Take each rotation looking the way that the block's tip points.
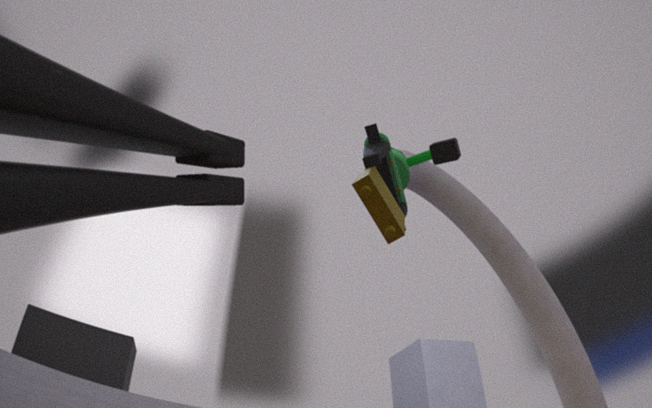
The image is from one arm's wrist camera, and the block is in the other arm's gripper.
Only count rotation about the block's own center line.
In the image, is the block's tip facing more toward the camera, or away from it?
toward
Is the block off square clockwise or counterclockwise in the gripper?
clockwise
